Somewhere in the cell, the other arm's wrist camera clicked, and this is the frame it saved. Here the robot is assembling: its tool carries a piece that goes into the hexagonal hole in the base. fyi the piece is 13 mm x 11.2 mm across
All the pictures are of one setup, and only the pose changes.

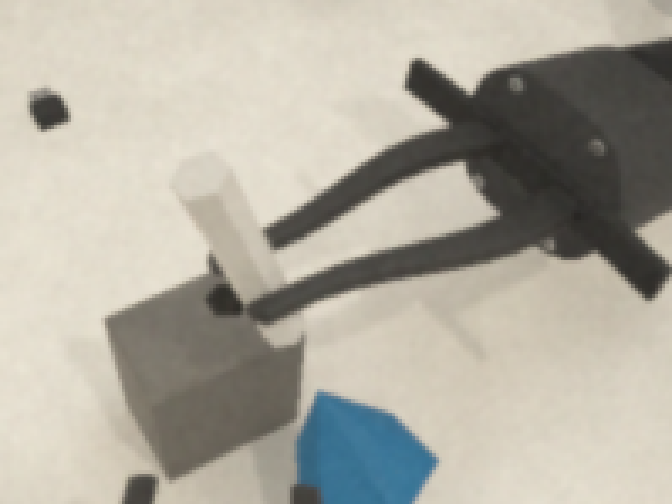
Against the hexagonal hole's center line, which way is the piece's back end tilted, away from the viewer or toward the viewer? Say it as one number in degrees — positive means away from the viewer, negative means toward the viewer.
-9.6
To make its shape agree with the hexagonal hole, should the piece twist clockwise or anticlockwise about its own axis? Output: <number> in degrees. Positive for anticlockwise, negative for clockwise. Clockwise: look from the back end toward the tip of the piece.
-5.3
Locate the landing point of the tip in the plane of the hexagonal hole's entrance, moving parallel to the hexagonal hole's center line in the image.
[281, 365]
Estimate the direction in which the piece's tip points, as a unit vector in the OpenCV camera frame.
[0.25, 0.31, 0.92]
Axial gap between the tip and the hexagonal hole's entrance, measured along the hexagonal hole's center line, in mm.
19.0 mm

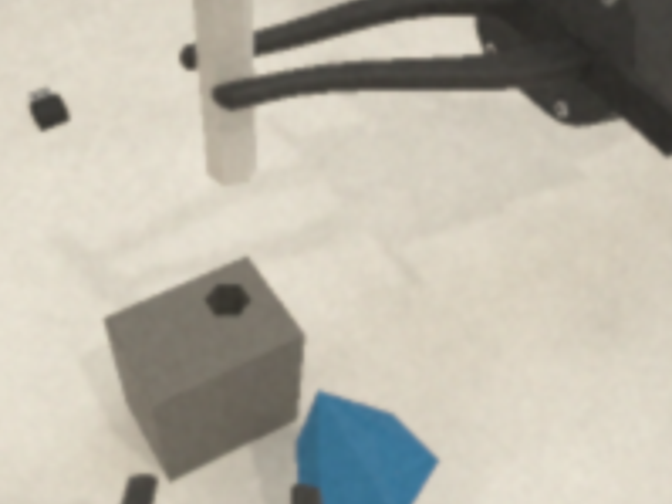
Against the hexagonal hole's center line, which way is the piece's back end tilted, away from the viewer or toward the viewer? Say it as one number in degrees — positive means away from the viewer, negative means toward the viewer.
2.4
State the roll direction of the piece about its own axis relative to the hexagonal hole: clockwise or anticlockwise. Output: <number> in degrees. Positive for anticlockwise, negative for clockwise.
14.4
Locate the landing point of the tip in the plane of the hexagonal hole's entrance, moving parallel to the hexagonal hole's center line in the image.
[236, 305]
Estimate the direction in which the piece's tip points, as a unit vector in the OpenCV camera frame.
[0.00, 0.51, 0.86]
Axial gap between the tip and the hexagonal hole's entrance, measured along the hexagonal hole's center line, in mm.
56.5 mm
